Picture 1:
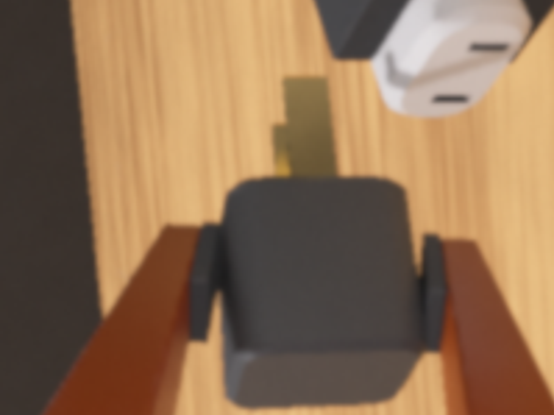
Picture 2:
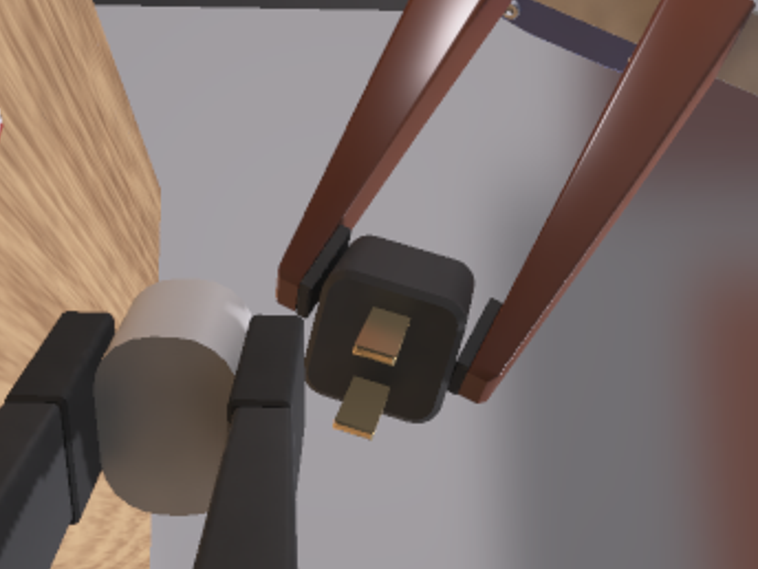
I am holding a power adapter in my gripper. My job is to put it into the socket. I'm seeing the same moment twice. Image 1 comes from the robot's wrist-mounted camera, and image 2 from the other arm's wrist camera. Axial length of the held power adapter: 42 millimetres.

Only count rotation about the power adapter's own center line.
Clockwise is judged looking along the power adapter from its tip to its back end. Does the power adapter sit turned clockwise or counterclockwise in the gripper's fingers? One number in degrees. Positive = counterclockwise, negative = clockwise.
+7
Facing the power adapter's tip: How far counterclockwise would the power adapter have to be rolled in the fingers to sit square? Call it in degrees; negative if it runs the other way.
-7
